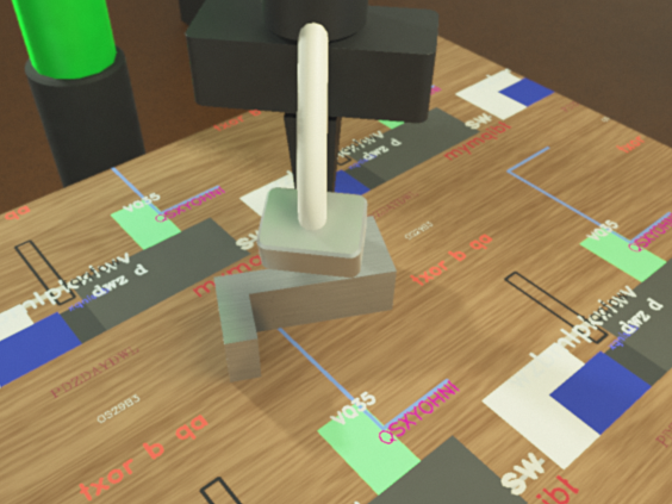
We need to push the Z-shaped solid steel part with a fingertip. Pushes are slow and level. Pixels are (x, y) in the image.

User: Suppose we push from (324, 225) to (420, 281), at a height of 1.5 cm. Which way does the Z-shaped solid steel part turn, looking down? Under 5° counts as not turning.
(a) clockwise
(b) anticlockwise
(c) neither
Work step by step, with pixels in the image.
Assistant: In the image, it goes mostly right.
The center of mass is at (306, 294).
The push's line passes above the center of mass.
Pushing right, above the center of mass, turns it clockwise.
Answer: a
